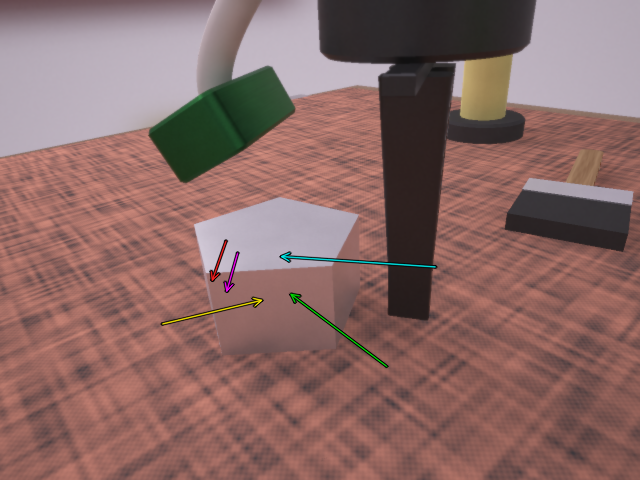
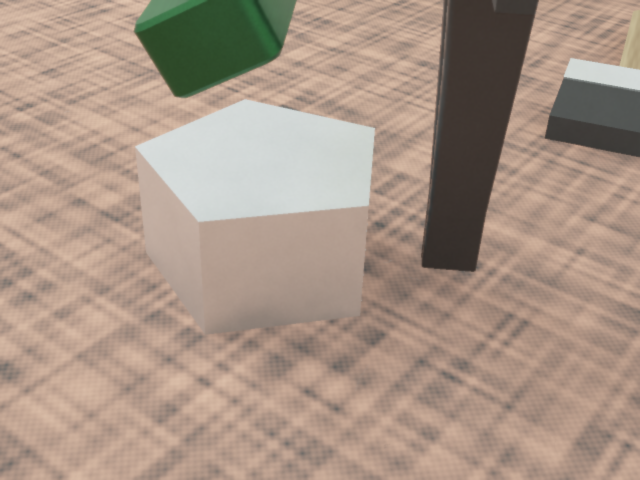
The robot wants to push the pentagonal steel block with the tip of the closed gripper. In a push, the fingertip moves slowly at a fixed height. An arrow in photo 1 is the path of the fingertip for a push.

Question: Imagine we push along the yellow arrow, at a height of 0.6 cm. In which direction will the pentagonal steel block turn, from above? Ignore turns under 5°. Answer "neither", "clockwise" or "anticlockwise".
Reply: neither
